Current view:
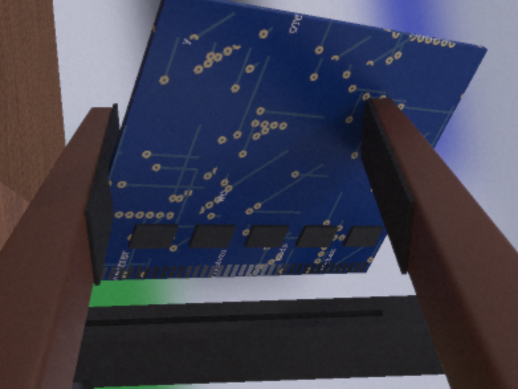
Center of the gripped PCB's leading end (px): [235, 275]
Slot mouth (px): [223, 318]
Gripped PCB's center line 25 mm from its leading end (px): [272, 190]
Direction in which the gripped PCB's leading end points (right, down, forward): [-0.33, 0.83, 0.44]
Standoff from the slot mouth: 14.8 mm
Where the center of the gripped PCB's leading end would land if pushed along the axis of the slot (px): [236, 323]
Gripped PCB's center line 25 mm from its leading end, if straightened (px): [232, 183]
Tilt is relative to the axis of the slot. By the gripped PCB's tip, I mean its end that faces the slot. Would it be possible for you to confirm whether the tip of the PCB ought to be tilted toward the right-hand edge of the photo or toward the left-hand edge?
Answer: It ought to be tilted toward the right-hand edge.
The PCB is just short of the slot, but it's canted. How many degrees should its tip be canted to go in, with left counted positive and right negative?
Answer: -20°
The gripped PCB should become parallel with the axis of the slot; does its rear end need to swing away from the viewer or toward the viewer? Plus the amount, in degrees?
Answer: 1° away
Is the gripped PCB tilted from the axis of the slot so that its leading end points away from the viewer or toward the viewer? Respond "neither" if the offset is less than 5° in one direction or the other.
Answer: neither
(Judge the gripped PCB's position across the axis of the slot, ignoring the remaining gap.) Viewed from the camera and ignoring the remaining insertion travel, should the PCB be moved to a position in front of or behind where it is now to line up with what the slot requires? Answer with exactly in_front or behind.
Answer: behind
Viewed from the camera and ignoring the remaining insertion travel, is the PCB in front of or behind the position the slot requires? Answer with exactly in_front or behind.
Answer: in_front
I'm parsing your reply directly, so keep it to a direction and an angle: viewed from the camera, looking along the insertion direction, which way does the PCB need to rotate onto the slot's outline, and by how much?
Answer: clockwise 22°
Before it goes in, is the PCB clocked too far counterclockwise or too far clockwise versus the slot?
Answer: counterclockwise
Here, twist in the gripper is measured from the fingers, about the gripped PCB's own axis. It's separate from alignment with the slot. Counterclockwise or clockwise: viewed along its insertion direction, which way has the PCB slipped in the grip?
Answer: It has slipped counterclockwise in the grip.
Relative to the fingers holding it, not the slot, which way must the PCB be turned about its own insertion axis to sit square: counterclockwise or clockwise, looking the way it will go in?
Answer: Clockwise
